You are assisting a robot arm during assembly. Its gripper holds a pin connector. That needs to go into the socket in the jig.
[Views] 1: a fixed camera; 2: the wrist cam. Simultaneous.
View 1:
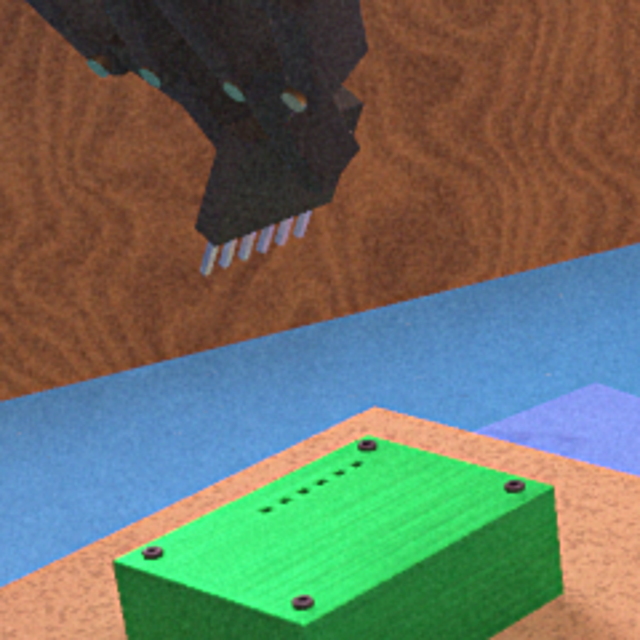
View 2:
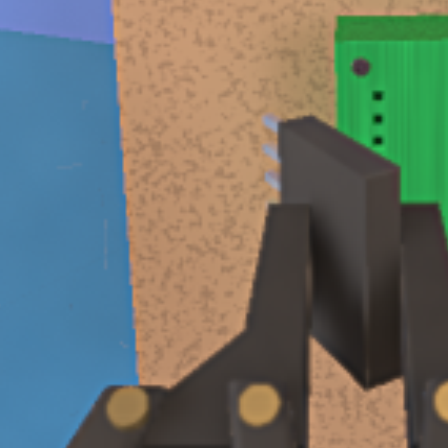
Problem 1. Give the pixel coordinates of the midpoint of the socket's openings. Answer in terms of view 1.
(311, 486)
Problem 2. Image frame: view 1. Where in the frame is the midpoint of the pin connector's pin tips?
(252, 253)
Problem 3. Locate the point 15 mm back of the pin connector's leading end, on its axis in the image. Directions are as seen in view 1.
(270, 196)
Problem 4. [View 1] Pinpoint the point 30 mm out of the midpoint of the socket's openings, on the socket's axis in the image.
(291, 345)
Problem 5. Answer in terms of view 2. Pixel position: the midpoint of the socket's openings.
(378, 153)
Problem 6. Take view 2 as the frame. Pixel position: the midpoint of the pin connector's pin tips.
(269, 189)
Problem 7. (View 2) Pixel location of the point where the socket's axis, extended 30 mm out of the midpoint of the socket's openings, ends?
(384, 214)
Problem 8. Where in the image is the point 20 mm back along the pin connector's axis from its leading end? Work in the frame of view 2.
(327, 236)
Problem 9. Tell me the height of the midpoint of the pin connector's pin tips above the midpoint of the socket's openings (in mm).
42 mm
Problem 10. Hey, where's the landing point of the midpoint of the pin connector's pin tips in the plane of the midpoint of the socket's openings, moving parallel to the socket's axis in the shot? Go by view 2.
(286, 107)
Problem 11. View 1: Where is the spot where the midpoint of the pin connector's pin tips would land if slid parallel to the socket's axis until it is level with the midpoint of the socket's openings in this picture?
(281, 448)
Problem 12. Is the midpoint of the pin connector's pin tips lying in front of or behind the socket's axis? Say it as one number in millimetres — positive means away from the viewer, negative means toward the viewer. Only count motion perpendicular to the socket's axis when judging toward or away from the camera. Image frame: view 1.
22
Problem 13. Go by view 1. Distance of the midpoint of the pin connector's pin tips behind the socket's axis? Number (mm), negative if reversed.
22
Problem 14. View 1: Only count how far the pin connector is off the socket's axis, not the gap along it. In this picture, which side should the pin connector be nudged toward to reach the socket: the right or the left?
It should be nudged toward the right.
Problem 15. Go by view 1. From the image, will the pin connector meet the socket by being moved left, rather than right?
No
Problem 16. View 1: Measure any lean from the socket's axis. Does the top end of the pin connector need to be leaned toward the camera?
No
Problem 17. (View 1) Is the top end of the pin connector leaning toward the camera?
Yes
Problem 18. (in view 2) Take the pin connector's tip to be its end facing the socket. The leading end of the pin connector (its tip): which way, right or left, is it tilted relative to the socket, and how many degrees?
Left, 30°
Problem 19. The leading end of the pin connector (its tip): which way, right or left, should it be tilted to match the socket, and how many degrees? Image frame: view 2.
Right, 30°
